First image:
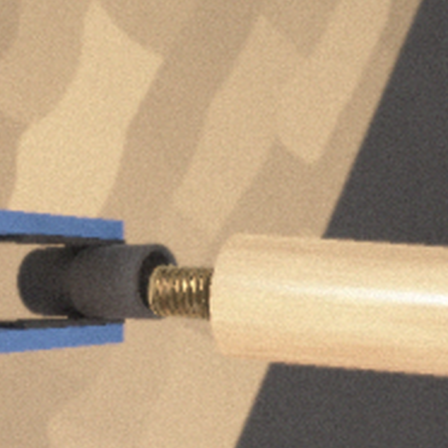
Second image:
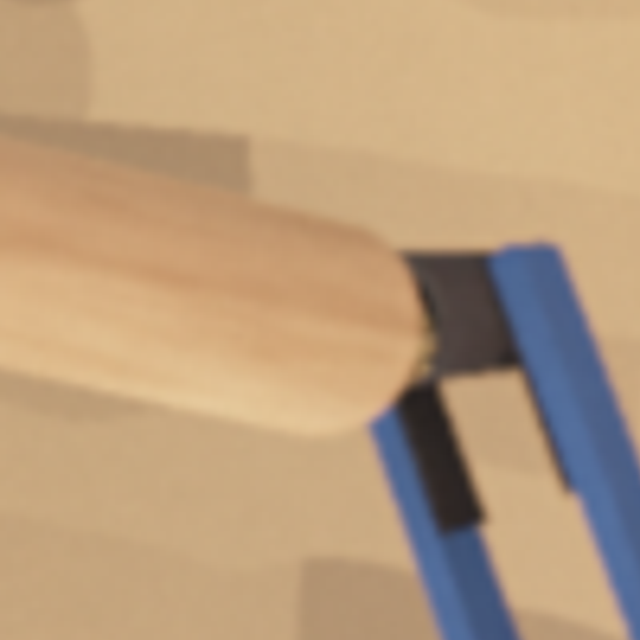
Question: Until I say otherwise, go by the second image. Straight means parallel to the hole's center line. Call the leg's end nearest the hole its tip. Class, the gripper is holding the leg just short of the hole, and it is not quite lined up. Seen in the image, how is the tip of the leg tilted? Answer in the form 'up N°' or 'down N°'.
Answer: down 9°
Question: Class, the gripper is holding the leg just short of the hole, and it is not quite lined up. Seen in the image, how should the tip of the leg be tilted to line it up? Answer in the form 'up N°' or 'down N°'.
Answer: up 9°
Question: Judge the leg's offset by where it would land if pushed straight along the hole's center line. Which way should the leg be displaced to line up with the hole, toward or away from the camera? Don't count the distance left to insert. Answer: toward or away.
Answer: away
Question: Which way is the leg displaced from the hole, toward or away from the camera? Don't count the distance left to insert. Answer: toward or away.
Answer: toward
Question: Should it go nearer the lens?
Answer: No
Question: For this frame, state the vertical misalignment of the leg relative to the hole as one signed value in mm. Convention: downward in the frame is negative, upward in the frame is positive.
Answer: -2.7 mm
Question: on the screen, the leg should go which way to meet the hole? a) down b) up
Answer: b
